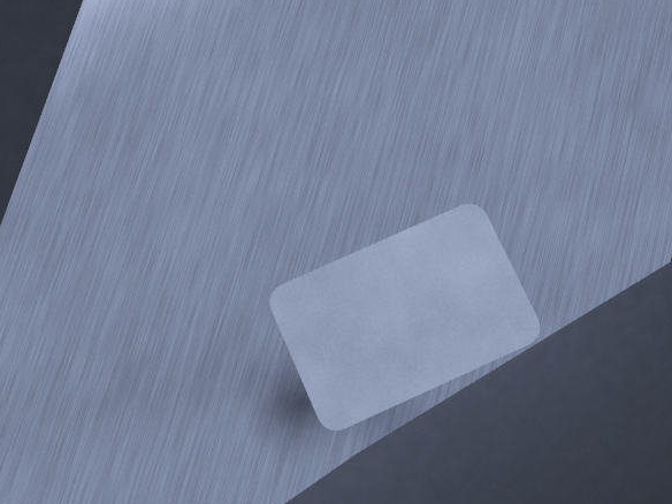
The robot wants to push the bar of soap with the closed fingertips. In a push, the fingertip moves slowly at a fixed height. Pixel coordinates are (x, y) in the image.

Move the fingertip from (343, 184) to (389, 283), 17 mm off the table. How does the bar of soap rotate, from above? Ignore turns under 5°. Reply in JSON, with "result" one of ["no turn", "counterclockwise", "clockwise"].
{"result": "no turn"}
